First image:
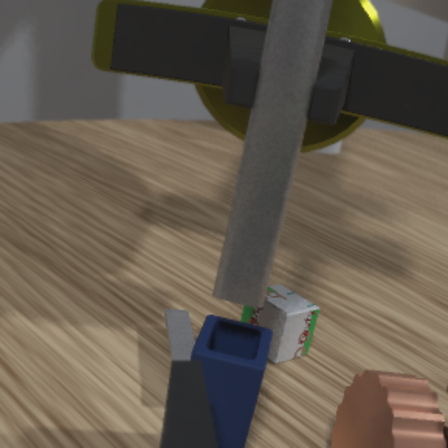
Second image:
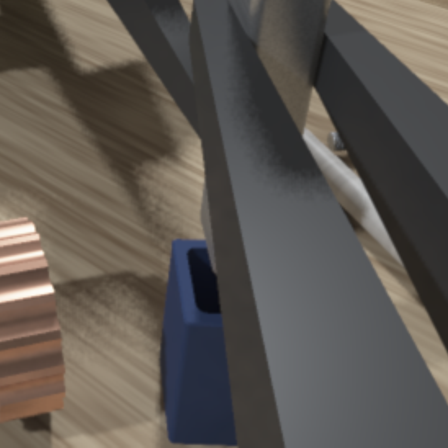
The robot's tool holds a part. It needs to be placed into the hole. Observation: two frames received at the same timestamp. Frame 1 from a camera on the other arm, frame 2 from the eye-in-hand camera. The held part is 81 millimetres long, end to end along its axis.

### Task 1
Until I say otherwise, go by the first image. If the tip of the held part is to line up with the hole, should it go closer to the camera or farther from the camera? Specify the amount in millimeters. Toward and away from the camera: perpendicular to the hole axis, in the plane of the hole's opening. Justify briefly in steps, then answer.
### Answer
The first image: tip at [239, 290], hole at [234, 339]
The second image: tip at [236, 242], hole at [220, 279]
Let g be the gap along the axis, d the offset away from the first image's camera, and s the offset to the right in the first image
s ≈ -1.3 mm
In the first image it looks 10.9 mm out along the axis: 0.89 g + 0.45 d = 10.9
In the second image it looks 7.1 mm out along the axis: 0.68 g - 0.7 d - 0.24 s = 7.1
Solving: g = 11.5 mm, d = 1.5 mm
So: 1.5 mm closer

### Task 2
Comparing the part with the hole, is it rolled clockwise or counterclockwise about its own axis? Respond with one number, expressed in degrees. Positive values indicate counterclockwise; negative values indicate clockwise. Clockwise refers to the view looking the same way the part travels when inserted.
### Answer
3

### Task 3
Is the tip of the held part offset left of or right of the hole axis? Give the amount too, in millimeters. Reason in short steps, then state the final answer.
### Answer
Tip at [239, 290], hole at [234, 339]
Gap along the axis ≈ 11.5 mm
Pushed straight in, it lands at [229, 335]
Its miss has a component of 5.6 px left
Scale that way ≈ 4.36 px/mm
Offset = 5.6 / 4.36 = 1.3 mm
So: 1.3 mm left

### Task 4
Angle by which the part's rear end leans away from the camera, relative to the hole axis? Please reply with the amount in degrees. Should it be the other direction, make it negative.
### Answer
2

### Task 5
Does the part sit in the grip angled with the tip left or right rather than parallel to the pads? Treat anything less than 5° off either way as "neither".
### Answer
neither

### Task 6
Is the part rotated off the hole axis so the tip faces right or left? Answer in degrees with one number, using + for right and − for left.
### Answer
-1

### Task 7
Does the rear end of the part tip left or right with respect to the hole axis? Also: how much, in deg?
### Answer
1° right
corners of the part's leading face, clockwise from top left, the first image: [218, 273], [265, 284], [262, 309], [211, 297]
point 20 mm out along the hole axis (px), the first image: [252, 258]
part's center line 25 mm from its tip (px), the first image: [264, 182]
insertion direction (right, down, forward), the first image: [-0.13, 0.85, 0.51]
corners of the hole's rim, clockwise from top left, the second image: [185, 247], [242, 248], [259, 315], [196, 313]
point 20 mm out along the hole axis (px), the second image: [233, 201]
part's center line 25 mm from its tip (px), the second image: [253, 137]
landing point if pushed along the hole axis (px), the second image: [229, 285]
